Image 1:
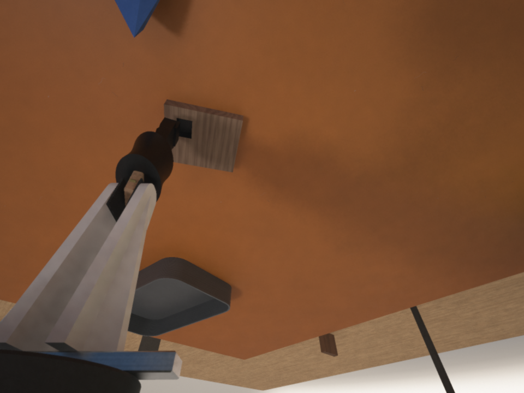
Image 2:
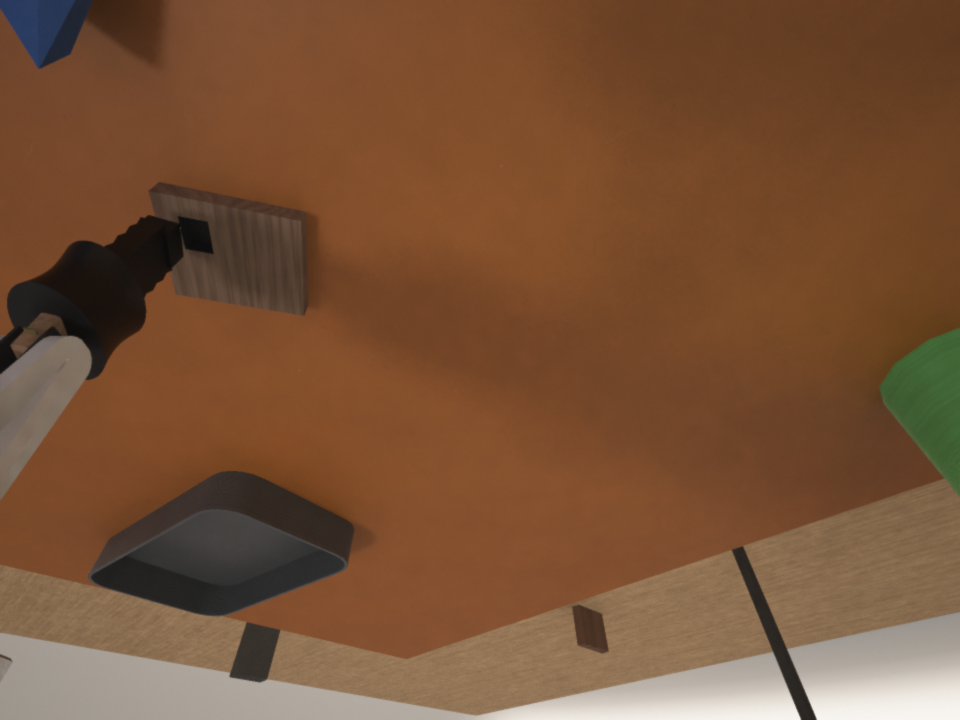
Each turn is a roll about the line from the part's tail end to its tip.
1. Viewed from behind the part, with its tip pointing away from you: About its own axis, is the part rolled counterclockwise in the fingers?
No
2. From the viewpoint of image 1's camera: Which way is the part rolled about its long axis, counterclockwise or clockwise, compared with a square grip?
Clockwise
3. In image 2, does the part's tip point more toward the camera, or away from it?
Away
